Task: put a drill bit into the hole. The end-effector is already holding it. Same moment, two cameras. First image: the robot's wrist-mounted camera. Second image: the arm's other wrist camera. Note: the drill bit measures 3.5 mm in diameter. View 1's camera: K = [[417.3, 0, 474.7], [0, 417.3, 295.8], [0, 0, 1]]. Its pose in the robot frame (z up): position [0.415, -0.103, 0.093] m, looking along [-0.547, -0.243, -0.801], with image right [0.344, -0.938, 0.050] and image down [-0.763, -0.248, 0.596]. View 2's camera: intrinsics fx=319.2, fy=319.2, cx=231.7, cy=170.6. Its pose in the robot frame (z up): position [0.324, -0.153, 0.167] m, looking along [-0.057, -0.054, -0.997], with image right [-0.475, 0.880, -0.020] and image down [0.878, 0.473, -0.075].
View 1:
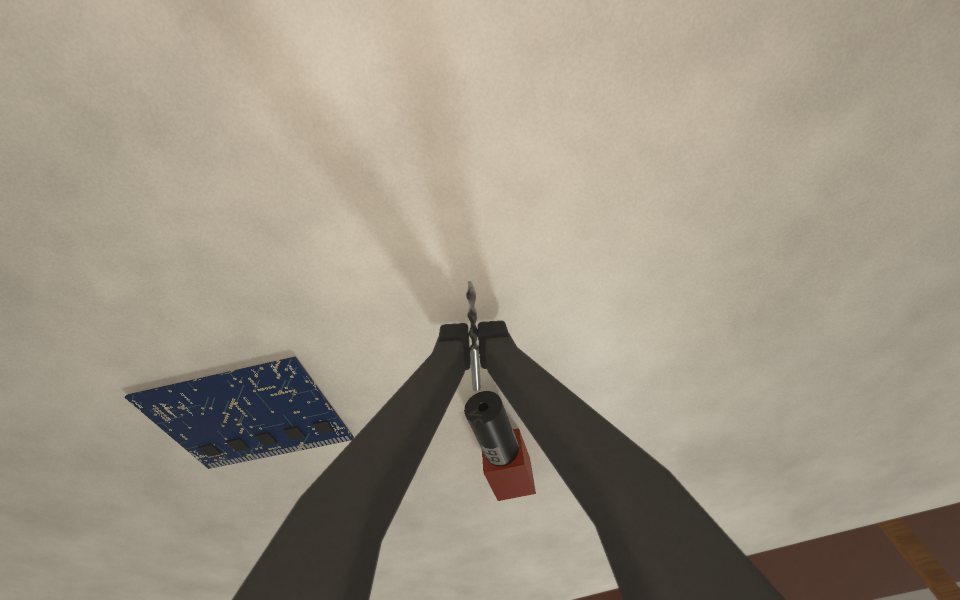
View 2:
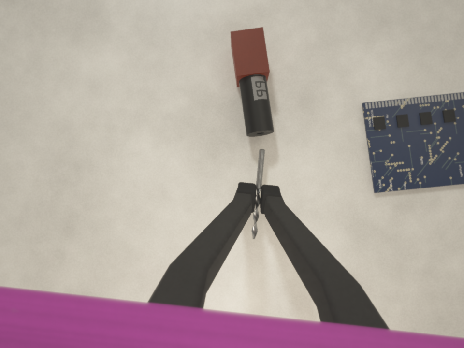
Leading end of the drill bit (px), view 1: (476, 388)
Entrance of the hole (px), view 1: (482, 406)
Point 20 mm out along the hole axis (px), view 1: (469, 375)
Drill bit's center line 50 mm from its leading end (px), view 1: (470, 289)
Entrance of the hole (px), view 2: (260, 133)
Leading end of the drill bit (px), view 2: (262, 149)
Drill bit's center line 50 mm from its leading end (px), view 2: (254, 234)
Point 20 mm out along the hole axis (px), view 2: (265, 167)
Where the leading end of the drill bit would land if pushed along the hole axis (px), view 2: (260, 134)
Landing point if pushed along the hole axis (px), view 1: (482, 402)

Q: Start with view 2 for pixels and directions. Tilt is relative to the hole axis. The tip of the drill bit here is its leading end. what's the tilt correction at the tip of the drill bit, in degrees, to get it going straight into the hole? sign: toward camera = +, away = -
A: +2°

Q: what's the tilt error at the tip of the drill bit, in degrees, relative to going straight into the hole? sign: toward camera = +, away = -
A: -2°

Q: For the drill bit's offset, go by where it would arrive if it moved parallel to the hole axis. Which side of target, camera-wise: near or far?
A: Far.

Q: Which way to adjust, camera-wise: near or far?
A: Near.

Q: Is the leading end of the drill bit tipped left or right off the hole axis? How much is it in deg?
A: Right, 13°

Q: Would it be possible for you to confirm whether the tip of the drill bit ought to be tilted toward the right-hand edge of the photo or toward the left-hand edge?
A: It ought to be tilted toward the left-hand edge.

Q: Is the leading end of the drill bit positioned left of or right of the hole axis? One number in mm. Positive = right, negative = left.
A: -0.2

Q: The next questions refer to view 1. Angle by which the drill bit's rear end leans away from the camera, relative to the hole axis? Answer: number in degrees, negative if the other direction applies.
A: -4
